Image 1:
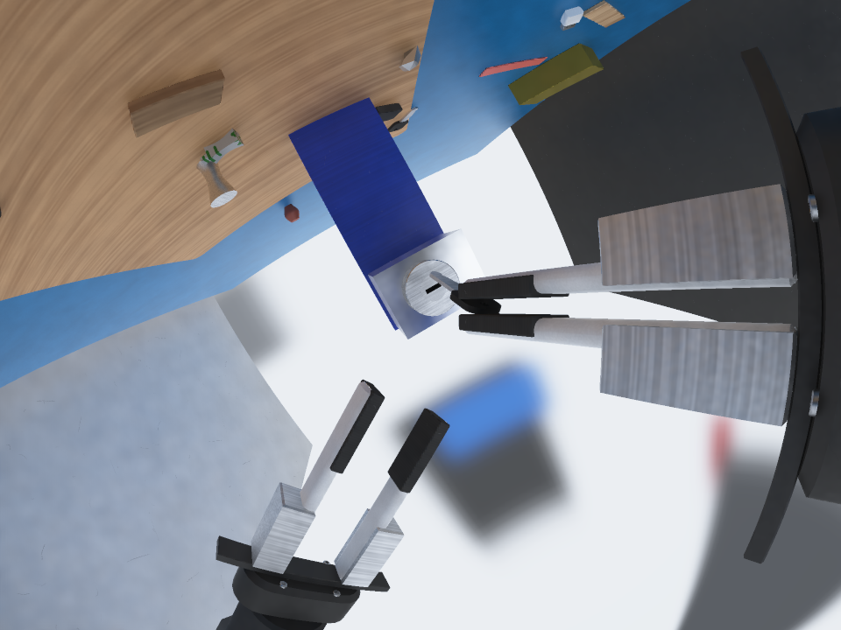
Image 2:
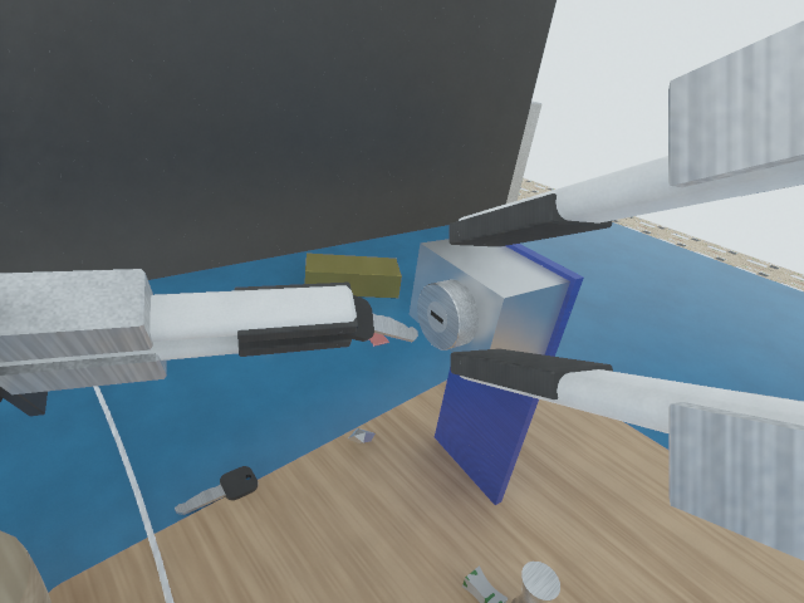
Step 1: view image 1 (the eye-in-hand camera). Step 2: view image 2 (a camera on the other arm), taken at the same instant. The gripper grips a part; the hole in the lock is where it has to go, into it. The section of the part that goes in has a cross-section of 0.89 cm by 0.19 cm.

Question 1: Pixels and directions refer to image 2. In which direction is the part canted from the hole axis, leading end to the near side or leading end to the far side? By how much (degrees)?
Far side, 12°
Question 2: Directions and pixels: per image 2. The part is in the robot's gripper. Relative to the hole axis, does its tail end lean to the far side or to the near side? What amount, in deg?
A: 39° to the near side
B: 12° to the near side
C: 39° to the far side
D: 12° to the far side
B
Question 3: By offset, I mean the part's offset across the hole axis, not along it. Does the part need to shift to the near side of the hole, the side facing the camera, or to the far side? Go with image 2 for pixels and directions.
near
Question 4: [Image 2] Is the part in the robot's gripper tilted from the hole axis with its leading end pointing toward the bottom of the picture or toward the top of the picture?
Down
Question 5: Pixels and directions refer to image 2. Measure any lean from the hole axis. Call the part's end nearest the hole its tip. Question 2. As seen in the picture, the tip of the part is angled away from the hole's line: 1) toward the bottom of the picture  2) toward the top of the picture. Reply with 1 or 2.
1
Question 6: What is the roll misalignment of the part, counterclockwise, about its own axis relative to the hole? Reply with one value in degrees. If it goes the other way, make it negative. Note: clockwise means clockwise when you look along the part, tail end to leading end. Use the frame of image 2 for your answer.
-34
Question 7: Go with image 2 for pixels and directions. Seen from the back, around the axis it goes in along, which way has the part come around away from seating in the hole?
Clockwise
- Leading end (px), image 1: (433, 273)
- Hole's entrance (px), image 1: (433, 288)
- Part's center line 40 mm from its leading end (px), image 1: (479, 304)
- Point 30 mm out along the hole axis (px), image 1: (449, 292)
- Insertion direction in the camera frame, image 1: [-0.22, -0.15, 0.96]
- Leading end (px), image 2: (416, 334)
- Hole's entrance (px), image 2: (436, 317)
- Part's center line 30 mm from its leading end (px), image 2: (365, 320)
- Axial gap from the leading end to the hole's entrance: 9 mm
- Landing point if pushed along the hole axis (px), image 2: (431, 330)
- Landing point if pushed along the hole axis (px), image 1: (429, 272)
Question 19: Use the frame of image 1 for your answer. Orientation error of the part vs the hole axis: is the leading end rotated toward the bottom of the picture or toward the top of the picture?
Up
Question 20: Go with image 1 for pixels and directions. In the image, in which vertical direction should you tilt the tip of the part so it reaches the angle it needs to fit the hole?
Down
